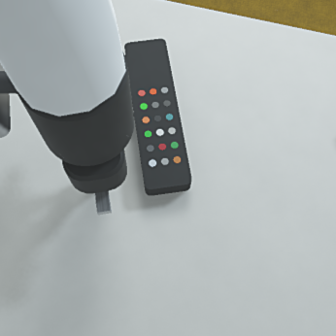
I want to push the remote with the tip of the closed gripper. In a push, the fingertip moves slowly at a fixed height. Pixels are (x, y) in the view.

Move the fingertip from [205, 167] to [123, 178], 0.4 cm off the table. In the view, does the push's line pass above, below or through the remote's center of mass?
Below it

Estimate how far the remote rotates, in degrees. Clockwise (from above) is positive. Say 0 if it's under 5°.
38
